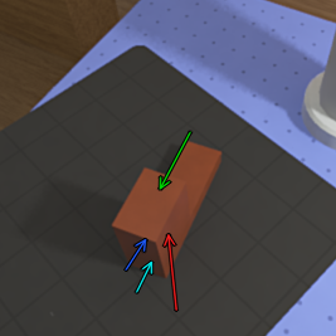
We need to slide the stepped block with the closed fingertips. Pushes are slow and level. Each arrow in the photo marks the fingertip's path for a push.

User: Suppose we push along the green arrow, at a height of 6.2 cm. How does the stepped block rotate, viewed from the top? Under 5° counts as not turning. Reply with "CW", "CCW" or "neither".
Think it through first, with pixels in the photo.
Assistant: The push goes from (190, 132) to (160, 188).
In the photo, it goes mostly down.
The center of mass is at (164, 214). Projected to the push's height, it's at (159, 190).
The push's line passes through the center of mass.
Pushing down, through the center of mass, slides it with almost no turn.
Answer: neither
